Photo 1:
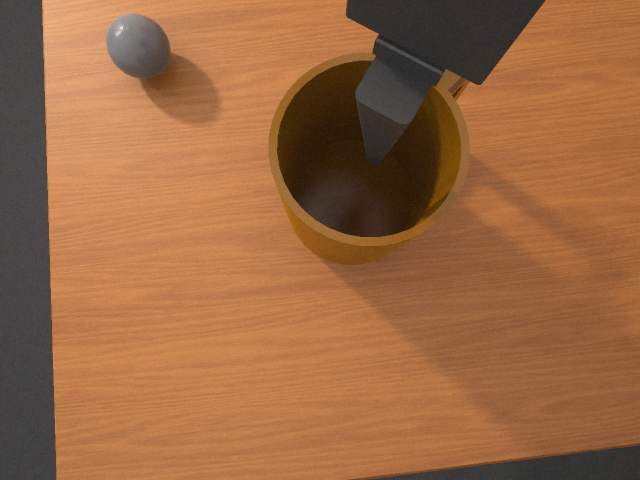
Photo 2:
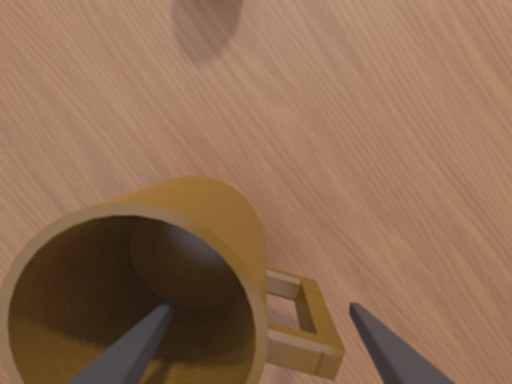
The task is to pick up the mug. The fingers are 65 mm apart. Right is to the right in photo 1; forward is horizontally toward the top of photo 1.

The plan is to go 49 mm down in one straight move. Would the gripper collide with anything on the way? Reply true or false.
false
